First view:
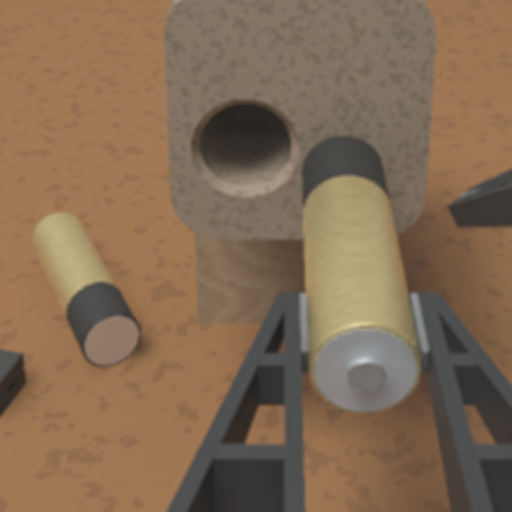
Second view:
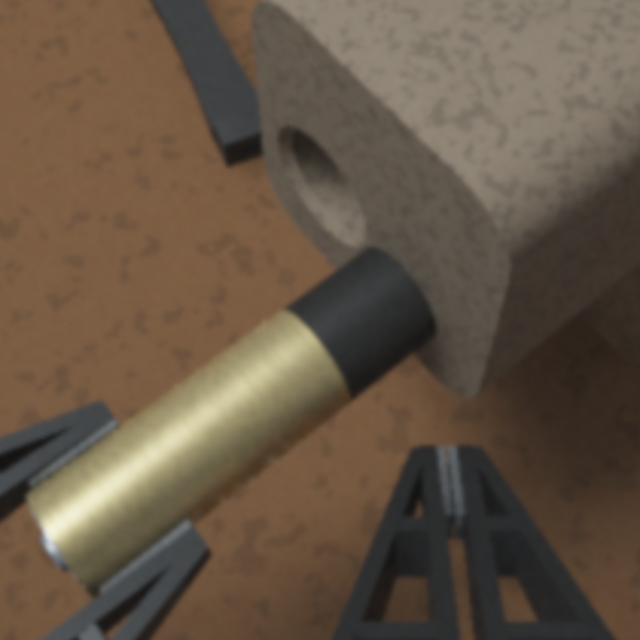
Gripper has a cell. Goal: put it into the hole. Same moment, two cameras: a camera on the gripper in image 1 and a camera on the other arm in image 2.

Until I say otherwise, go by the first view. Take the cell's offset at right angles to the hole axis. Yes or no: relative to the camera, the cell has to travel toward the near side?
Yes

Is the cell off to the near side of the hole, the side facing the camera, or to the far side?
far

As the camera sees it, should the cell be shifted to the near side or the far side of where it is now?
the near side

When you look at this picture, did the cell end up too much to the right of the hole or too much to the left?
right

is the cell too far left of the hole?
no

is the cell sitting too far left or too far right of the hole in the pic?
too far right
